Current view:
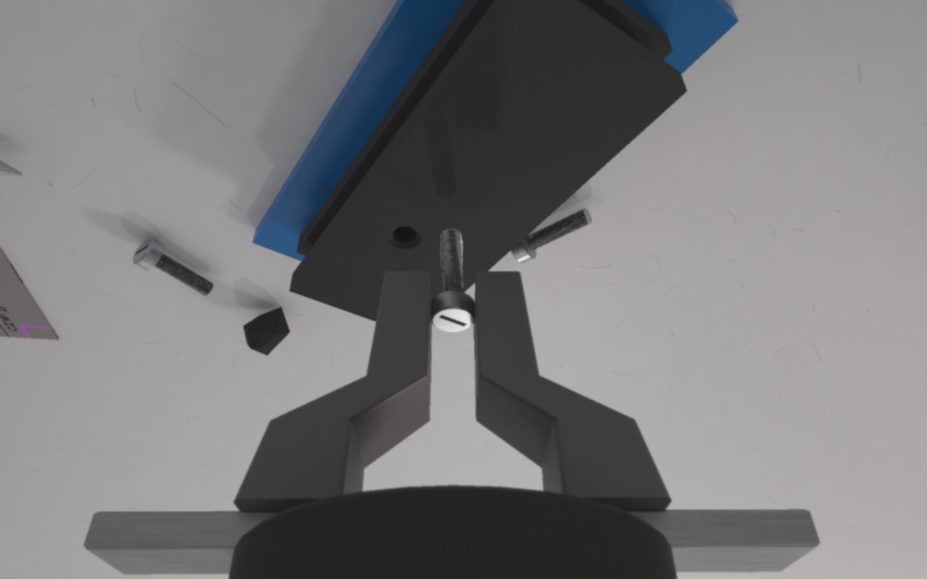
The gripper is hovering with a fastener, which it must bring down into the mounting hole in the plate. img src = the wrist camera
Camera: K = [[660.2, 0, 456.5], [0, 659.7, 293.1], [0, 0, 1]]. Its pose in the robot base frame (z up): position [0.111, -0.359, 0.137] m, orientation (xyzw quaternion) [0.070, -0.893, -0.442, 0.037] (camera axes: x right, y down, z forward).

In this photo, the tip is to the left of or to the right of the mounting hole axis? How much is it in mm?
11.2 mm right
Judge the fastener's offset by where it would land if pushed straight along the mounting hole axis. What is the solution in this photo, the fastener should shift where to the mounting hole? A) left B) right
A
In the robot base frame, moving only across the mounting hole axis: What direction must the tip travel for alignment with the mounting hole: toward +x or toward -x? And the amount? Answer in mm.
10.3 mm +x
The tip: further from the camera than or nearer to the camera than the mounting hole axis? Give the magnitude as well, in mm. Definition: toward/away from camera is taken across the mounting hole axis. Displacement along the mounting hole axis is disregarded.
8.5 mm nearer
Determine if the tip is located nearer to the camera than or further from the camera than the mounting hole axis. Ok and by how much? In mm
8.5 mm nearer
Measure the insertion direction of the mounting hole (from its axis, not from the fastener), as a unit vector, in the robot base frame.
[0.00, 0.00, -1.00]
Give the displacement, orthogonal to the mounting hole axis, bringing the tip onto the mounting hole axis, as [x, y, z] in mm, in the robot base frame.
[10.3, 9.7, 0.0]
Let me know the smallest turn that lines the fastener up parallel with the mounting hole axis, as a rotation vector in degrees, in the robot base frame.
[0, 1, 0]
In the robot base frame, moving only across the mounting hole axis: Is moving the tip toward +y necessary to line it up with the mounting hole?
Yes
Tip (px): (451, 235)
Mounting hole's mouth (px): (404, 238)
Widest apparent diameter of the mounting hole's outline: 24 px
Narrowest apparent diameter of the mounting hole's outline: 16 px
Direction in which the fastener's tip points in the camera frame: [-0.02, -0.79, 0.61]
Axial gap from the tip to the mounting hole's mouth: 6.3 mm
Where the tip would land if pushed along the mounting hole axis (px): (451, 215)
